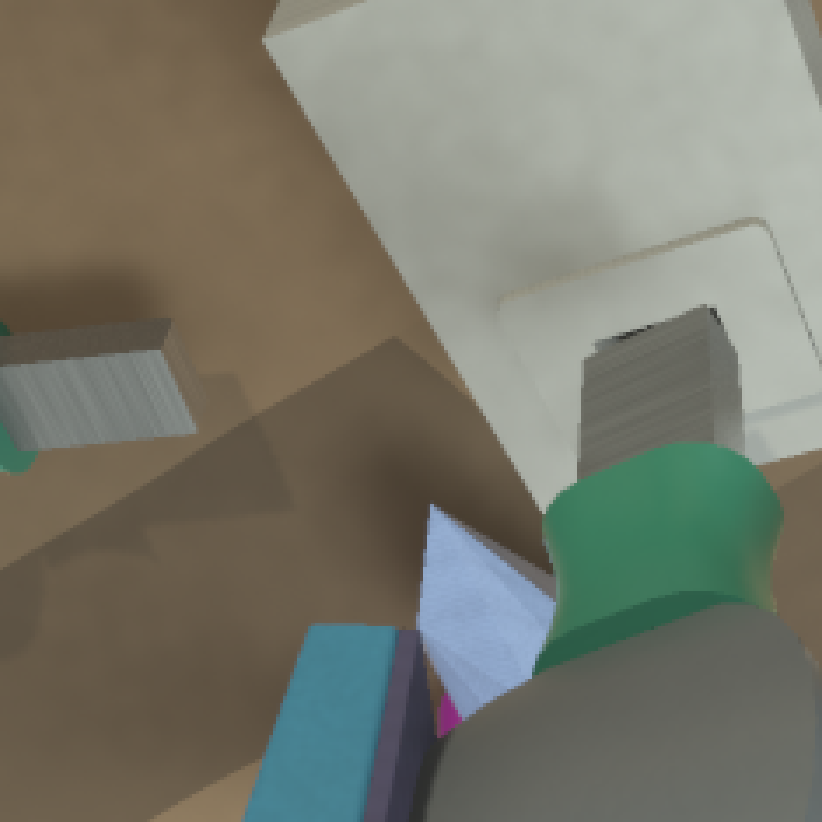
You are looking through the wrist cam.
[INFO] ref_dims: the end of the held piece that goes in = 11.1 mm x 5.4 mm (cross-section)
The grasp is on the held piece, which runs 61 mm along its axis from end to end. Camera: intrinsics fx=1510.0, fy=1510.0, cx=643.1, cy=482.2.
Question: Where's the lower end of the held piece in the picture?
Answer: (660, 353)
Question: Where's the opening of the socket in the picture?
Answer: (664, 349)
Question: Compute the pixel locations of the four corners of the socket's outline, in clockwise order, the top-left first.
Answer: (591, 342), (714, 306), (735, 355), (616, 390)
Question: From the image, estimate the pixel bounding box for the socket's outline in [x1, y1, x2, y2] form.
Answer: [591, 306, 735, 390]
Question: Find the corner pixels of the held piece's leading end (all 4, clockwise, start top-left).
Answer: (586, 356), (703, 303), (733, 349), (618, 400)
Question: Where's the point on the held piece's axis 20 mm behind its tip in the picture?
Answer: (662, 528)
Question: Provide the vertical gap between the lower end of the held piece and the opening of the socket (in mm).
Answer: 11.2
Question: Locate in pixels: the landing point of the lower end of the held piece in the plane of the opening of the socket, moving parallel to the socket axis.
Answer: (661, 272)
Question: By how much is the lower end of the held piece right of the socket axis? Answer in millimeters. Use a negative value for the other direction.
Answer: -0.3
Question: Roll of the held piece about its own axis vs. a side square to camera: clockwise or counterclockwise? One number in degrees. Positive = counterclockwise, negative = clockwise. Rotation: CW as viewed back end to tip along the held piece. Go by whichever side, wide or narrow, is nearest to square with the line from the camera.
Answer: 28.2
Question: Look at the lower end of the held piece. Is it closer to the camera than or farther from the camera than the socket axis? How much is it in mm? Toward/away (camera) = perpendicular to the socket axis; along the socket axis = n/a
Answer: 8.2 mm closer
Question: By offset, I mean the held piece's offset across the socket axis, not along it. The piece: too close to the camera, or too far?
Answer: Too close
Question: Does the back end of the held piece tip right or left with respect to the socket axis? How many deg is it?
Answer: 1.1 degrees right
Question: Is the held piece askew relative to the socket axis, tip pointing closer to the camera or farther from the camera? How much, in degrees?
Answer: 0.4 degrees farther
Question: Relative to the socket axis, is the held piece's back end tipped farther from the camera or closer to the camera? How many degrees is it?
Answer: 0.4 degrees closer
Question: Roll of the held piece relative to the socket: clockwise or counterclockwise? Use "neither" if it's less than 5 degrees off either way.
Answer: Counterclockwise
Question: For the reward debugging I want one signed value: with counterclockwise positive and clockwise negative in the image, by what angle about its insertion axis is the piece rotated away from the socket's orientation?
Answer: 8.2°
